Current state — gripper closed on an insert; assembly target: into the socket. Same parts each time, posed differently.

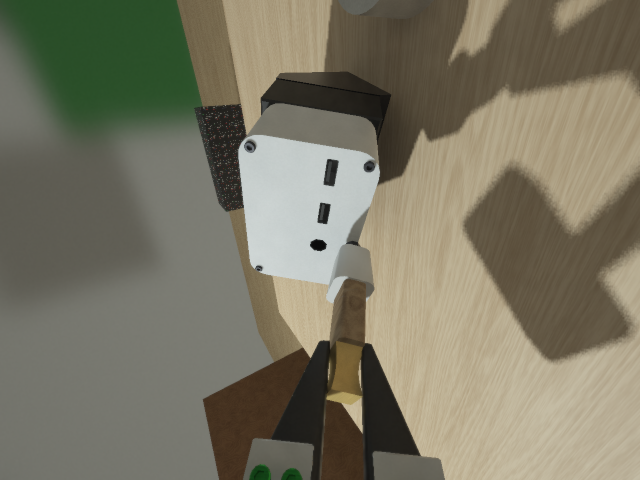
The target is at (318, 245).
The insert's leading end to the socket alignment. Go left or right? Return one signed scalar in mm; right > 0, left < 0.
-18
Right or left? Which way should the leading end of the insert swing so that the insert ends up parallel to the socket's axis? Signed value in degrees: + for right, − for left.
-1.7
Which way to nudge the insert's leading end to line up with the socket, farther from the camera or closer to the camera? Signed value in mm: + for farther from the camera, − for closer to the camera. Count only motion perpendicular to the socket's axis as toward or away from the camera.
3
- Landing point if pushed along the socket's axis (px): (352, 245)

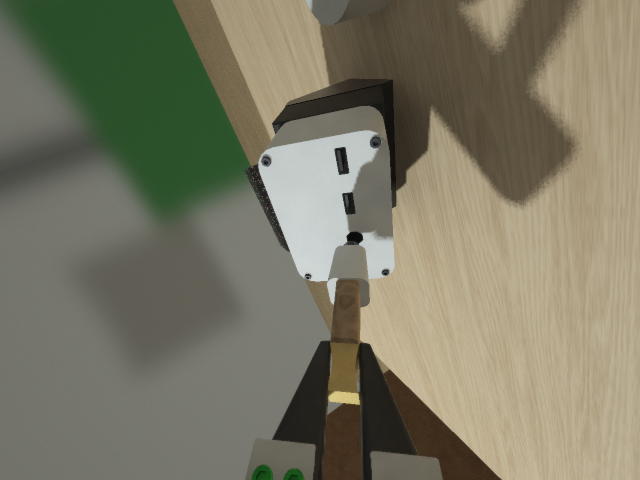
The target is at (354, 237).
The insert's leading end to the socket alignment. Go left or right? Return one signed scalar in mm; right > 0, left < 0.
2
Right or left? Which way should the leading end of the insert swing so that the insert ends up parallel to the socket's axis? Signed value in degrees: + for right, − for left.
-0.2
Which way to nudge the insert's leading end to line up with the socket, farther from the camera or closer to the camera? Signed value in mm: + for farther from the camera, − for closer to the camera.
0
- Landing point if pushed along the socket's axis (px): (351, 238)

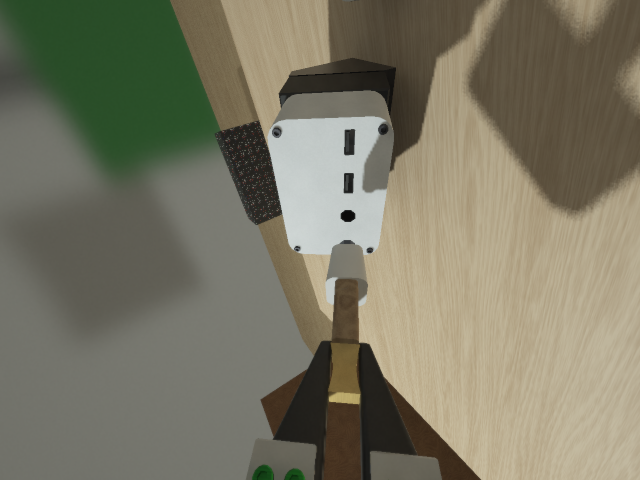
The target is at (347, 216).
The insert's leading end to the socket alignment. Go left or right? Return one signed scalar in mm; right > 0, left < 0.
0
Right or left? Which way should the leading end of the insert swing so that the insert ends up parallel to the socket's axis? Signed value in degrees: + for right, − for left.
0.0
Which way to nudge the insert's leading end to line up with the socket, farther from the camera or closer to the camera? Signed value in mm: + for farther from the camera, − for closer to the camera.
0
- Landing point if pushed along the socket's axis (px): (347, 216)

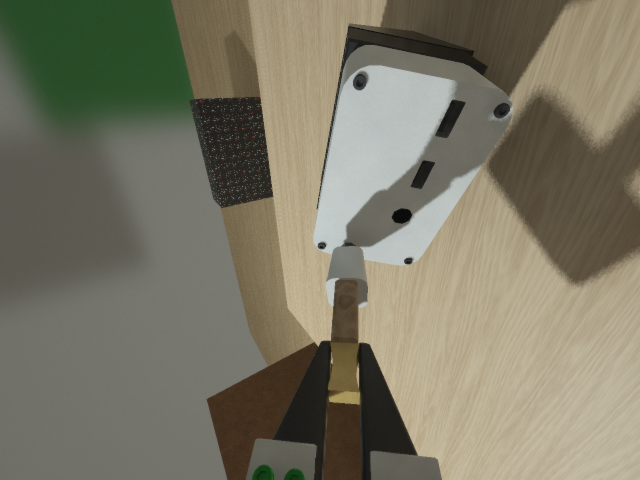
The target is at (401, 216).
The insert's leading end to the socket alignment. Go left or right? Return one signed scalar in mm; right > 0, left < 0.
27
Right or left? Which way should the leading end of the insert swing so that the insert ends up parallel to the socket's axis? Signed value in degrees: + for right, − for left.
-0.2
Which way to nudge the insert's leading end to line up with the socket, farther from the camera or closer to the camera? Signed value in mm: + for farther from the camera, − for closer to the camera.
-16
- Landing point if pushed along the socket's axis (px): (348, 245)

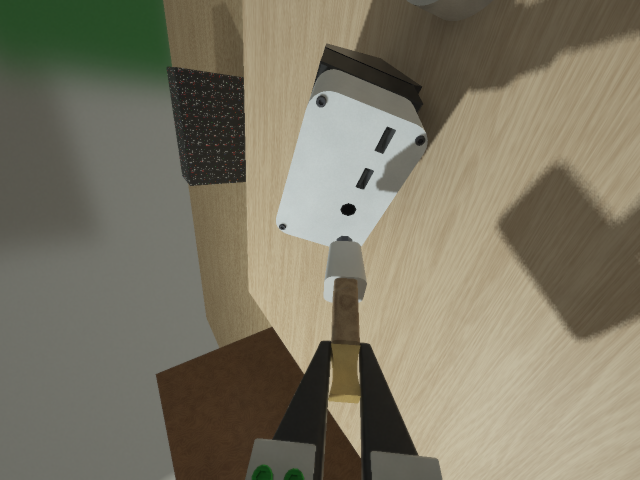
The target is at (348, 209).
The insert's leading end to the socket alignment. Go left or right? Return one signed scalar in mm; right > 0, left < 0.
2
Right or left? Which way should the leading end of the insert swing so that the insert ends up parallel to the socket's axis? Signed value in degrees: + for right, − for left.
1.4
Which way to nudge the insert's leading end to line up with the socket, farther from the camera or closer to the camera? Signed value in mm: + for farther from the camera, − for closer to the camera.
1
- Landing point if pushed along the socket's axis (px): (345, 208)

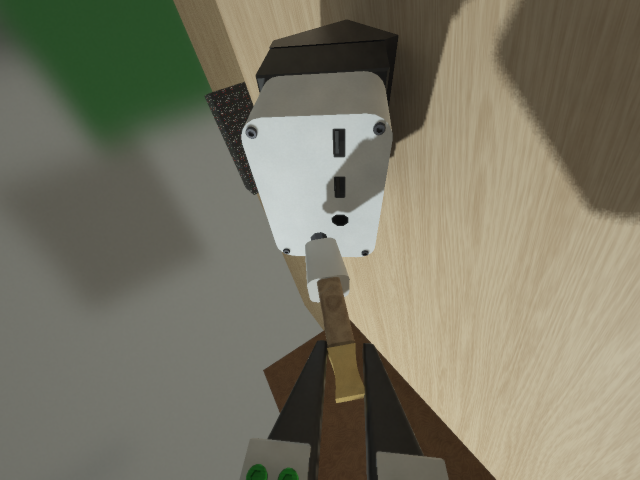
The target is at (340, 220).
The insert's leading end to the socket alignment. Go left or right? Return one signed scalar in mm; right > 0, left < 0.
11
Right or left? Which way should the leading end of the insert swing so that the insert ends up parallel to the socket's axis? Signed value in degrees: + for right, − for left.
13.5
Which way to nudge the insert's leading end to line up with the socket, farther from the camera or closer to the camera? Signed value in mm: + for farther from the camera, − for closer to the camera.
-2
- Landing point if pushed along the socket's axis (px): (320, 220)

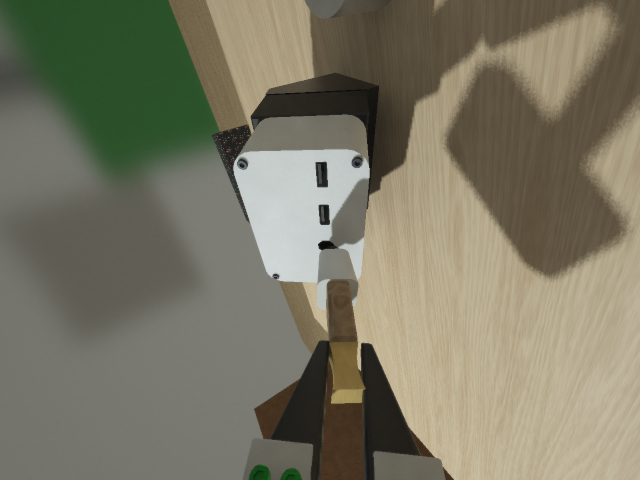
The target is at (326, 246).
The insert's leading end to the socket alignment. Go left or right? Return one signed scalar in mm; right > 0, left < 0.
-4
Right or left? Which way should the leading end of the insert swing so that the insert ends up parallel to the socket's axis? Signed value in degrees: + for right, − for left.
6.7
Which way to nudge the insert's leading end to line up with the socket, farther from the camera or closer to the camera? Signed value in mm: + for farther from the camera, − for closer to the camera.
1
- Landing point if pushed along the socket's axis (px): (332, 246)

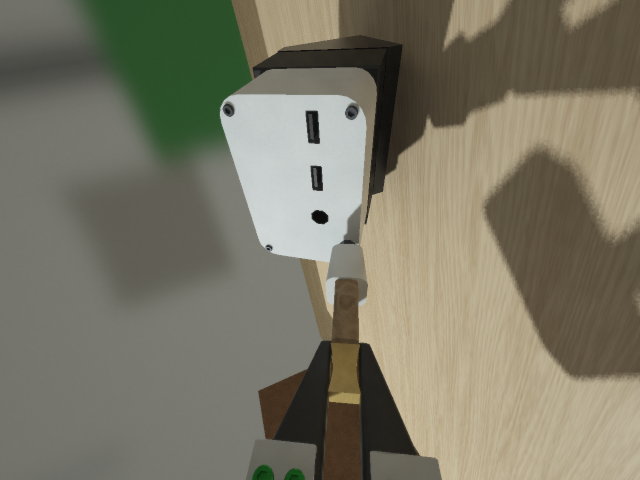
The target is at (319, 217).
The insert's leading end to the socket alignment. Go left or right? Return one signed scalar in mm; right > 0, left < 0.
-18
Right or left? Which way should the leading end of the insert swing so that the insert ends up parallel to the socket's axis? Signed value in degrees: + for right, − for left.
8.8
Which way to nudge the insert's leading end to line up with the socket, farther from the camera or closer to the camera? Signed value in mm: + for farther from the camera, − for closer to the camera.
-11
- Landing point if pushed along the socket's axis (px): (348, 242)
